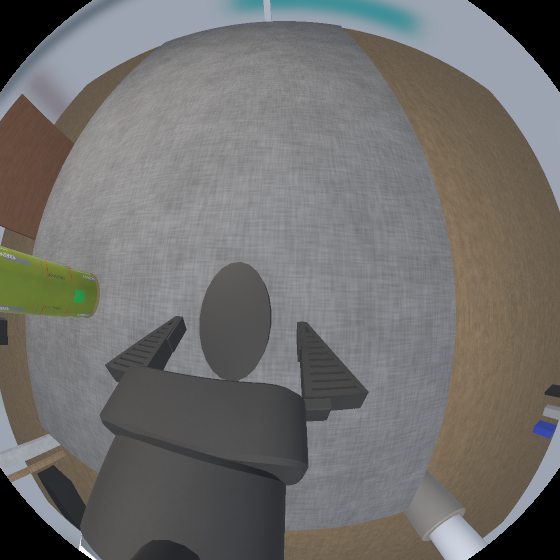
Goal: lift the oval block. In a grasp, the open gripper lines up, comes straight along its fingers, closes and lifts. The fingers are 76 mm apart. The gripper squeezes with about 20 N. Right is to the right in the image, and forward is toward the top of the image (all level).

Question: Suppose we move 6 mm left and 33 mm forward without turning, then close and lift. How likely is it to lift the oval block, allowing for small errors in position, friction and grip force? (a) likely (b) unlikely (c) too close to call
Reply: b

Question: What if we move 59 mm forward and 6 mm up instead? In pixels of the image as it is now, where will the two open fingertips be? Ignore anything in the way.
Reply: (186, 238) and (296, 236)

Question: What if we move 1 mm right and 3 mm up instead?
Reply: (183, 323) and (297, 329)
